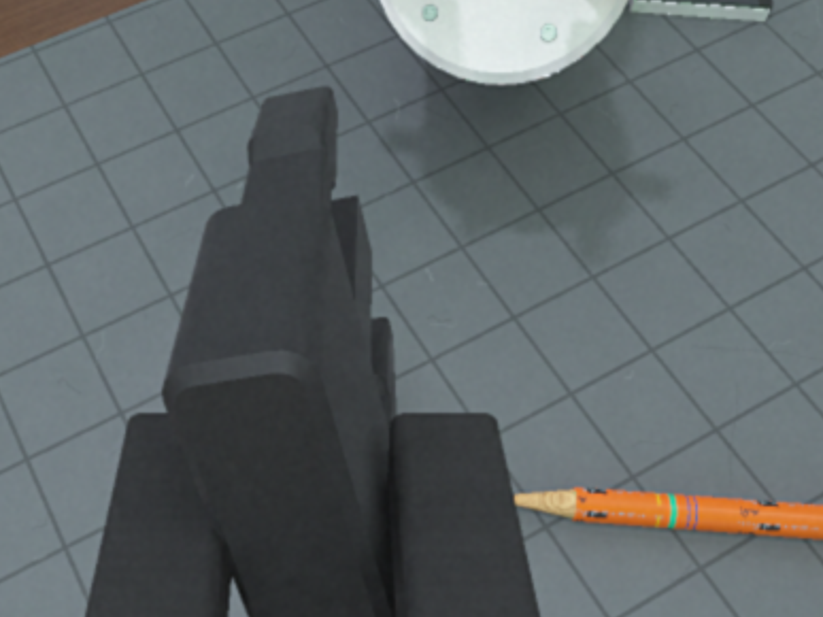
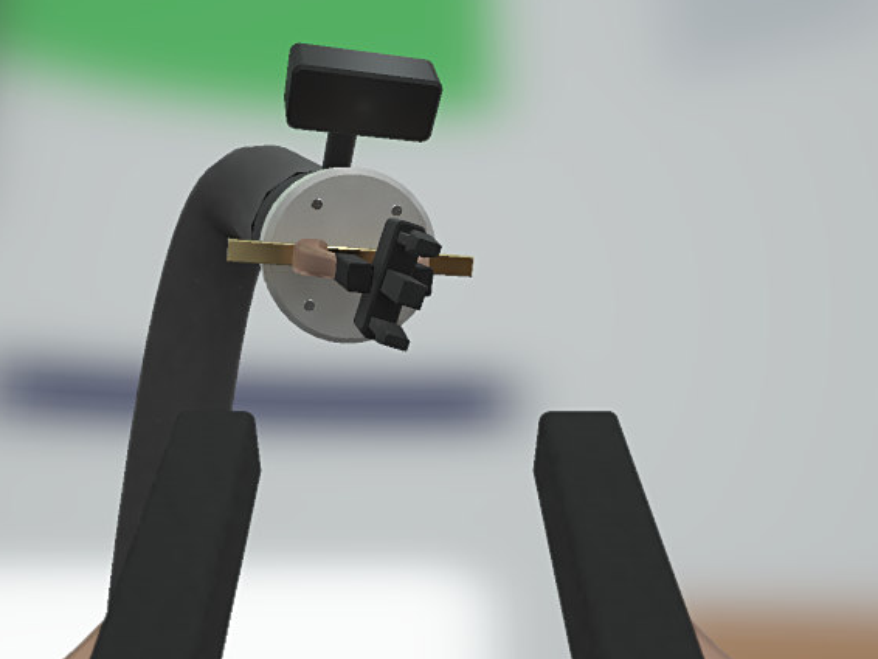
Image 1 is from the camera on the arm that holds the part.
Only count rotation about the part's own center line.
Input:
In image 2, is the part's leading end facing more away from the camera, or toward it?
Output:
Toward
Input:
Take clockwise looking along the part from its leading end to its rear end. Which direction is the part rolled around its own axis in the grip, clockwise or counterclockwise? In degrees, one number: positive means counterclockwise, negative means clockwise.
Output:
-14
